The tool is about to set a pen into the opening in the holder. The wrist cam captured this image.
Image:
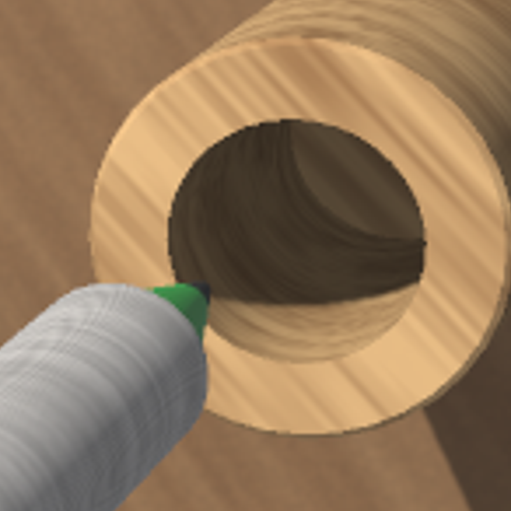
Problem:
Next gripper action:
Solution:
It's lined up and straight, so slide it straight in.
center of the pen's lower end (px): (202, 289)
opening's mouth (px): (294, 242)
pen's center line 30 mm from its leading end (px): (34, 449)
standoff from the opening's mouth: 16.1 mm
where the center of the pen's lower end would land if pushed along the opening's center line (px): (274, 220)
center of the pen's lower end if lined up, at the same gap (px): (223, 313)
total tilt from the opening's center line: 0°
